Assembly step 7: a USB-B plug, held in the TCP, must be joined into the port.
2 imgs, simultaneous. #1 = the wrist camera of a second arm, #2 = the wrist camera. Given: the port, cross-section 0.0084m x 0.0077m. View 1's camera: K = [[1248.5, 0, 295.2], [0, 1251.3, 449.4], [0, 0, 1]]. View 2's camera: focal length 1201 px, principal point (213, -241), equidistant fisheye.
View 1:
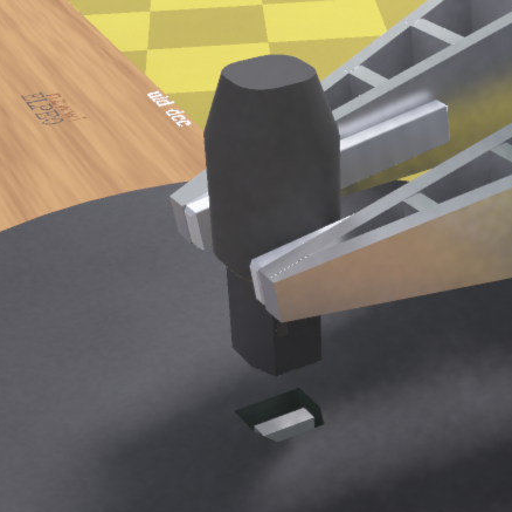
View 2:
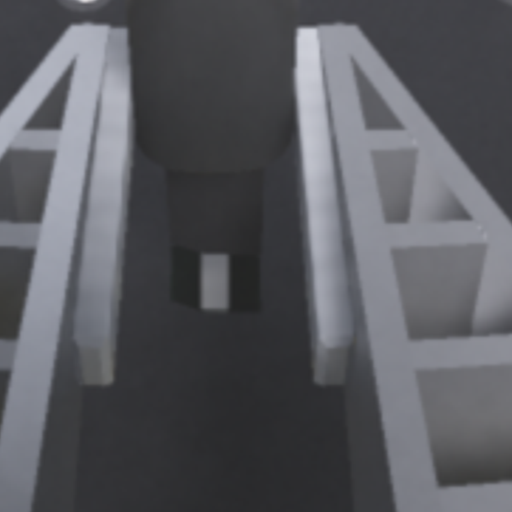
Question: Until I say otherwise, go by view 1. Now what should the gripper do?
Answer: It's lined up and straight, so slide it straight in.
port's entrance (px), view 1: (283, 415)
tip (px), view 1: (281, 354)
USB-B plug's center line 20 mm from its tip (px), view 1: (273, 180)
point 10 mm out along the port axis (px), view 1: (279, 338)
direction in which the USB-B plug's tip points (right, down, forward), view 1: [0.03, 0.79, 0.61]
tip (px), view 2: (215, 218)
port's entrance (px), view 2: (215, 273)
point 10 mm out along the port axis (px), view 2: (215, 201)
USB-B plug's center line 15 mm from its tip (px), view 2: (213, 91)
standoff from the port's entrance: 8.0 mm
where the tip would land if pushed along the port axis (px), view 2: (215, 274)
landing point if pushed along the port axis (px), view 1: (284, 415)
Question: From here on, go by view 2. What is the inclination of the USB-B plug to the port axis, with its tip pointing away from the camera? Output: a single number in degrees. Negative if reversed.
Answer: 0
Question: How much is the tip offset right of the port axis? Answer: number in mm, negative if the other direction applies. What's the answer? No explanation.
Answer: 0.0
